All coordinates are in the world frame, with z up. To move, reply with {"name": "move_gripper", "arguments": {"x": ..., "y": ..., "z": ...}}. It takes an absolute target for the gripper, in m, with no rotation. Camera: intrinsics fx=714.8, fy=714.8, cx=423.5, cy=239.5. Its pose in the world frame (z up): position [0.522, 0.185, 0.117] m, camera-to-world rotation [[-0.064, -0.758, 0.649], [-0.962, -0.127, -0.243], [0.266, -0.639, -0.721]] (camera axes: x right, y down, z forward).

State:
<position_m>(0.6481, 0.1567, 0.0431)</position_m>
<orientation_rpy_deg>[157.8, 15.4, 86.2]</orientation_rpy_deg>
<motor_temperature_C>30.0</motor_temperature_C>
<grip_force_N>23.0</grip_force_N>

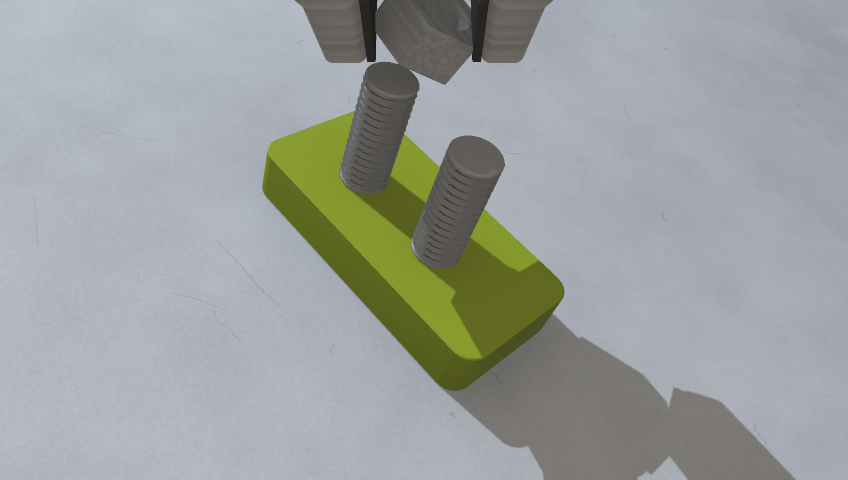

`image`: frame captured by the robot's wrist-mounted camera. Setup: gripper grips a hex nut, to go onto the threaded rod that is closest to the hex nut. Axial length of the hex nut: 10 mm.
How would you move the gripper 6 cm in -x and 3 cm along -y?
{"name": "move_gripper", "arguments": {"x": 0.5881, "y": 0.1267, "z": 0.0431}}
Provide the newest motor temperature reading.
30.0 C
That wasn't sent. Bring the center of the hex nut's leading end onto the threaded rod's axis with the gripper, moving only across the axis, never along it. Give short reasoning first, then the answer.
Now at (0.6481, 0.1567, 0.0431)
Move by (-0.0030, 0.0028, 0.0000)
x: 0.6481 - 0.0030 = 0.6451
y: 0.1567 + 0.0028 = 0.1595
z: 0.0431 + 0.0000 = 0.0431
=> {"name": "move_gripper", "arguments": {"x": 0.6451, "y": 0.1595, "z": 0.0431}}
